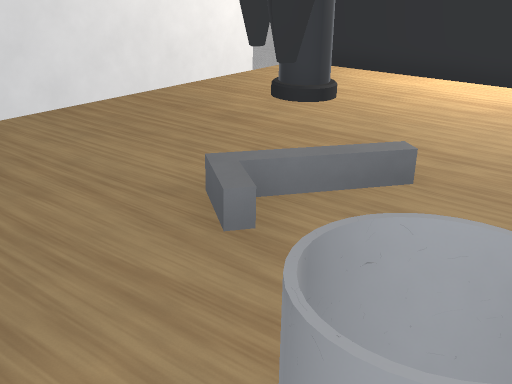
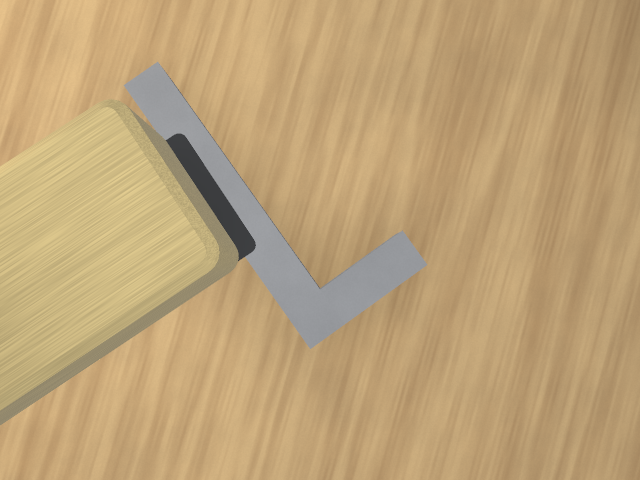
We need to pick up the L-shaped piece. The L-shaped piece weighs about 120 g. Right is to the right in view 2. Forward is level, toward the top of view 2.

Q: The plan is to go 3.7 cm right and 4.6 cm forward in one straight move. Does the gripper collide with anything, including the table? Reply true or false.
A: false
